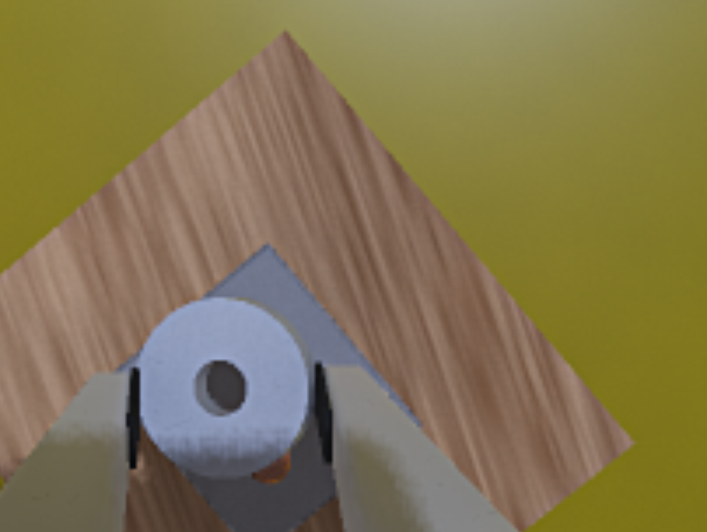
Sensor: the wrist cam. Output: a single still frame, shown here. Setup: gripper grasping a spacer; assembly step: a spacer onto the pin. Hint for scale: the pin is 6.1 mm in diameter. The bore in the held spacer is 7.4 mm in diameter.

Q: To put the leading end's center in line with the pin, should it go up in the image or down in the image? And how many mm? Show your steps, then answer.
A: Leading end at (231, 384), pin at (268, 463)
Gap along the axis ≈ 2.9 mm
Pushed straight on, it lands at (232, 380)
Its miss has a component of 82.6 px up in the image
Scale that way ≈ 7.13 px/mm
Offset = 82.6 / 7.13 = 11.6 mm
So: down, 11.6 mm
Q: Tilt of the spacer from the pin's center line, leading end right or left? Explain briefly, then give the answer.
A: Leading end at (231, 384)
10 mm back along its center line: (210, 391)
If it were straight, that would be at (227, 397)
The difference has a component of 17.3 px left
At about 7.73 px/mm, that's 17.3 / 7.73 = 2.2 mm
Its tail end leans asin(2.2 / 10) = 13° that way, so its leading end points right
So: right
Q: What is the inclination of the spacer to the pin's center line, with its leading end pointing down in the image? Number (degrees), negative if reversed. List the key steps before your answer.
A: Leading end at (231, 384)
10 mm back along its center line: (210, 391)
If it were straight, that would be at (227, 397)
The difference has a component of 6.0 px up in the image
At about 7.65 px/mm, that's 6.0 / 7.65 = 0.8 mm
Its tail end leans asin(0.8 / 10) = 5° that way, so its leading end points down in the image
So: +5
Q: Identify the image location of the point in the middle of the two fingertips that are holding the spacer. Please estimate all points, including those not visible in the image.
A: (227, 389)
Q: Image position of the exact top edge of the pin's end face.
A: (268, 446)
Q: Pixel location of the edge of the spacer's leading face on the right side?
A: (317, 387)
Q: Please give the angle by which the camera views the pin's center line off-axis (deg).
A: 13°
